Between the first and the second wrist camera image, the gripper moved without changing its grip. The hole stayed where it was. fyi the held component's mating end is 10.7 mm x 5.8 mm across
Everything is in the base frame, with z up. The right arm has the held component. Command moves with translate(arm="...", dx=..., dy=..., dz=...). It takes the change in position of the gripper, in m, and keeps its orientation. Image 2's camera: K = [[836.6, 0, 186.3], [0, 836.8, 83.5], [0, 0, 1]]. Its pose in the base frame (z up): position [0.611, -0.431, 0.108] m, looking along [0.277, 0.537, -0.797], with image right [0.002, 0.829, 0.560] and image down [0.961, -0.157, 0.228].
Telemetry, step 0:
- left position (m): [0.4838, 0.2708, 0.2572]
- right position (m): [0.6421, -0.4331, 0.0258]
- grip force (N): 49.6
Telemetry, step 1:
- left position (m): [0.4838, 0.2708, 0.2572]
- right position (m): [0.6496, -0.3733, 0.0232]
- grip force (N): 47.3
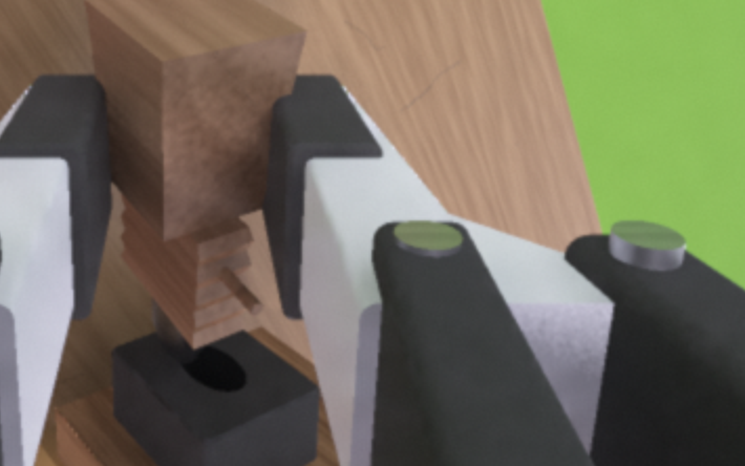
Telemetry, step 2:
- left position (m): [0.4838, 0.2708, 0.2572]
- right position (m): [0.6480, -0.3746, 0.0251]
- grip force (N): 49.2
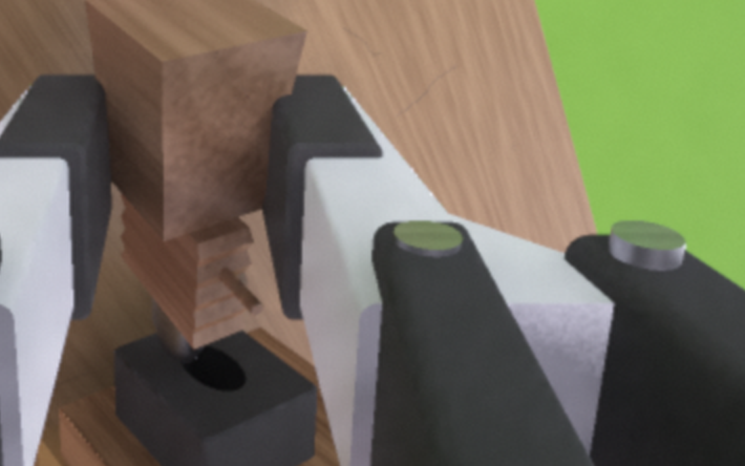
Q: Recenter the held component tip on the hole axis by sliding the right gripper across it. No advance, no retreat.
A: translate(arm="right", dx=0.0000, dy=0.0035, dz=0.0035)
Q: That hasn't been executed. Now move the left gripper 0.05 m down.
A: translate(arm="left", dx=0.0000, dy=0.0000, dz=-0.0500)
